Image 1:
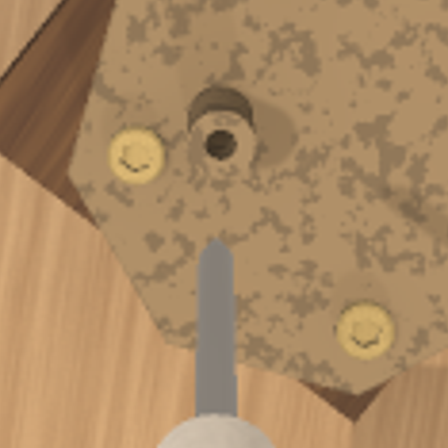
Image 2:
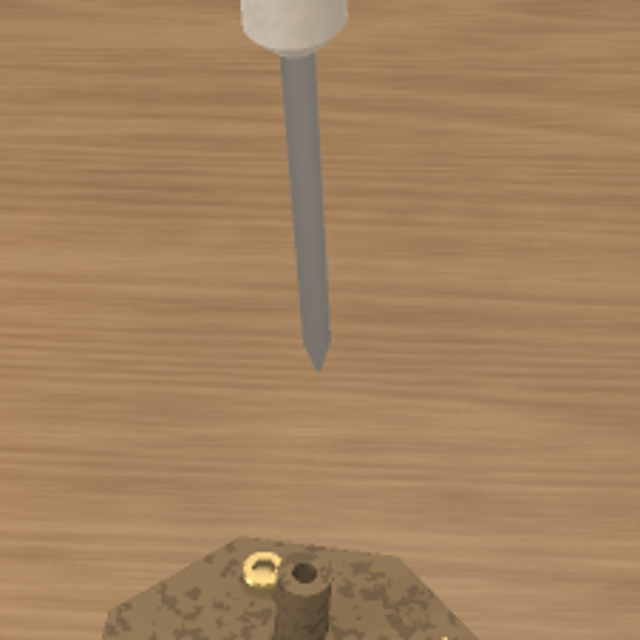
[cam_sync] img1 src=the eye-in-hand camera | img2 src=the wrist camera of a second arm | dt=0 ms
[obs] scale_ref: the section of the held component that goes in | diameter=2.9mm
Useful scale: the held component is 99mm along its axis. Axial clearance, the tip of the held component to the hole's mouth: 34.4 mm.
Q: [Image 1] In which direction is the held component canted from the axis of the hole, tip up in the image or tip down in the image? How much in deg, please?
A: Up, 5°
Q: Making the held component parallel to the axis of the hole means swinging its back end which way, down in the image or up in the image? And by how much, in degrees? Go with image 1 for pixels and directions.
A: Up, 5°
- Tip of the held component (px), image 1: [215, 240]
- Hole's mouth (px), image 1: [221, 144]
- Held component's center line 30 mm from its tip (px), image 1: [216, 407]
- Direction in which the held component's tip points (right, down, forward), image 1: [-0.01, -0.22, 0.98]
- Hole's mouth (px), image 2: [304, 573]
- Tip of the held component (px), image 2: [318, 371]
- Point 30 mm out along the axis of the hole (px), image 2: [315, 405]
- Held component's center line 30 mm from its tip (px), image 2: [301, 119]
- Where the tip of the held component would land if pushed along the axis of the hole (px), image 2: [306, 569]
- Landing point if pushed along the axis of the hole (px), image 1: [215, 142]
